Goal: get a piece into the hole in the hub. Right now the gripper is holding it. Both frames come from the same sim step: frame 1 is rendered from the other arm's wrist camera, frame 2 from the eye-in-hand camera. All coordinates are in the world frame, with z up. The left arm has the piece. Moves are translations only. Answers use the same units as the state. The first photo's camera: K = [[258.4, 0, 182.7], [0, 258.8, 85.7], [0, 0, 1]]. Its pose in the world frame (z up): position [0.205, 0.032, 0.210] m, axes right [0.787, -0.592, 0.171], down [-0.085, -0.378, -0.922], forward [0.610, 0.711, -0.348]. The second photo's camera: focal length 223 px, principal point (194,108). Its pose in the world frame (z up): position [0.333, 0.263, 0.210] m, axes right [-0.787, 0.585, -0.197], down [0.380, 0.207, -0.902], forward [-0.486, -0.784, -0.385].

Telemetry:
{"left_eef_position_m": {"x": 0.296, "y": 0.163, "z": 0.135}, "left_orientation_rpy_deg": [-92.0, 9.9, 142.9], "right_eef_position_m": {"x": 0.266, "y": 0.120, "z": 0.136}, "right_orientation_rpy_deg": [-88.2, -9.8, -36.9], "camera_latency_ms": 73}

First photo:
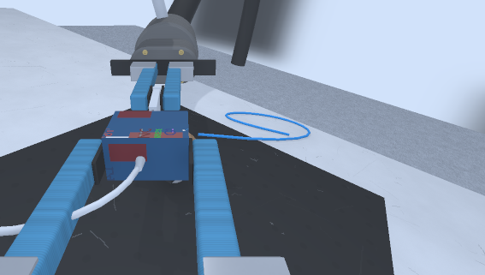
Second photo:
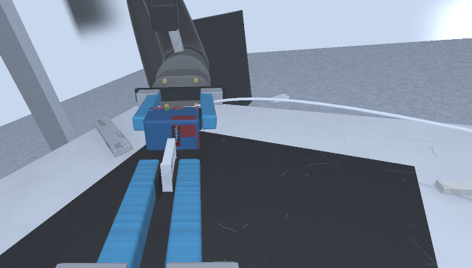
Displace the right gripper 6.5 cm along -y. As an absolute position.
{"x": 0.266, "y": 0.055, "z": 0.136}
